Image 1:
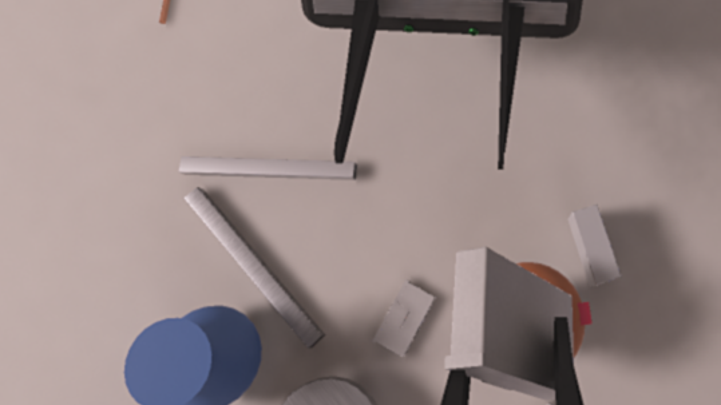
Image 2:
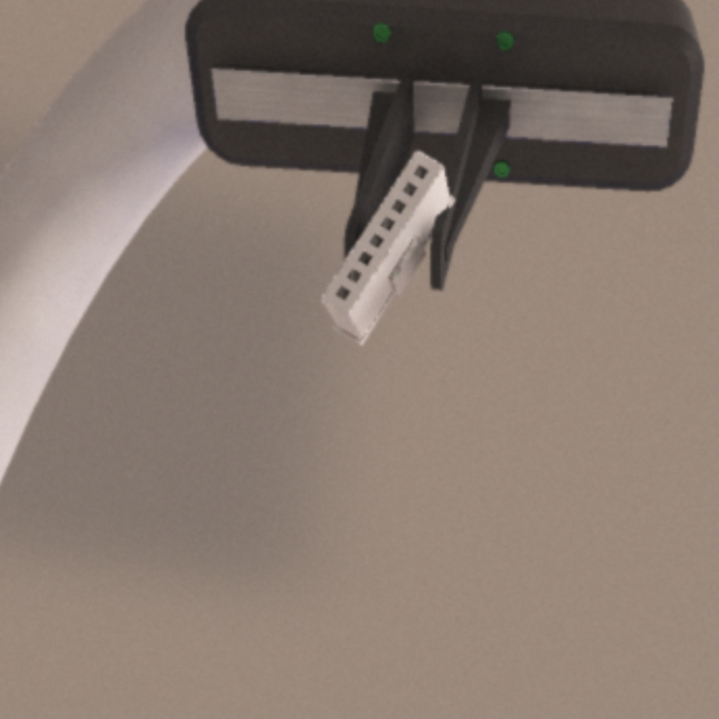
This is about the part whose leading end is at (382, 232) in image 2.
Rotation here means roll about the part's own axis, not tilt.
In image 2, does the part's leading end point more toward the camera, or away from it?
Toward

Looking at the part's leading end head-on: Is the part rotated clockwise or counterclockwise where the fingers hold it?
Clockwise

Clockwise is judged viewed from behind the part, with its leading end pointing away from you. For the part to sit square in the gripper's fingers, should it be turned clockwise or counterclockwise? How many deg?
28° clockwise

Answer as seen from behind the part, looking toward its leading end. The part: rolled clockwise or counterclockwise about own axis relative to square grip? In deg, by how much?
28° counterclockwise
